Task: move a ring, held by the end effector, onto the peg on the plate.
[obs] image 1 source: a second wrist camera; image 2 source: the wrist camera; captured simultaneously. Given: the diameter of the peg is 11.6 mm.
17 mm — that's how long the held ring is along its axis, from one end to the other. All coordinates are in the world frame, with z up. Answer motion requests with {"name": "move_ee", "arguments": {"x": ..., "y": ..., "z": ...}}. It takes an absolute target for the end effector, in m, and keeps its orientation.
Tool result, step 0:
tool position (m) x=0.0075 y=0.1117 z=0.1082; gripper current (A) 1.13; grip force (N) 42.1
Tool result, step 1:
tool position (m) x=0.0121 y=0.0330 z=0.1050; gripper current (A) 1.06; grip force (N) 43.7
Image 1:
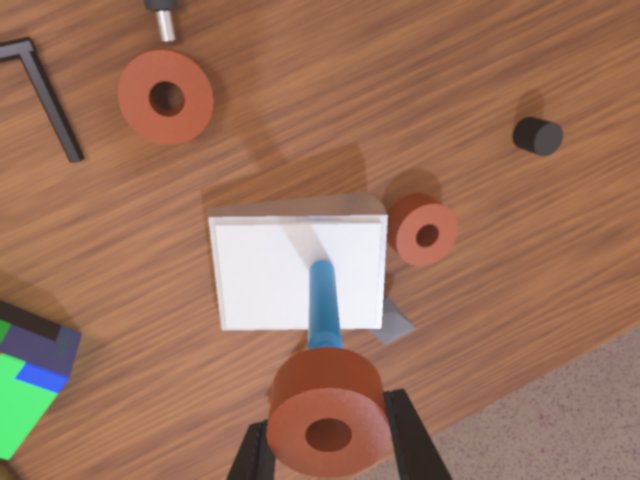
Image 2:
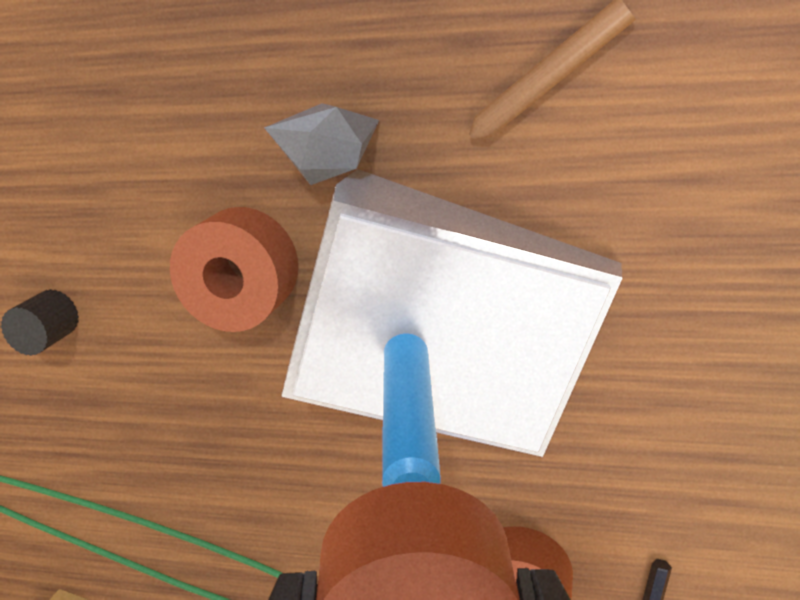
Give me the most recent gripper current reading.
1.06 A
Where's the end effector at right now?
x=0.0121 y=0.0330 z=0.1050
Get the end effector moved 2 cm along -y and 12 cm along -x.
{"name": "move_ee", "arguments": {"x": -0.1079, "y": 0.0130, "z": 0.1050}}
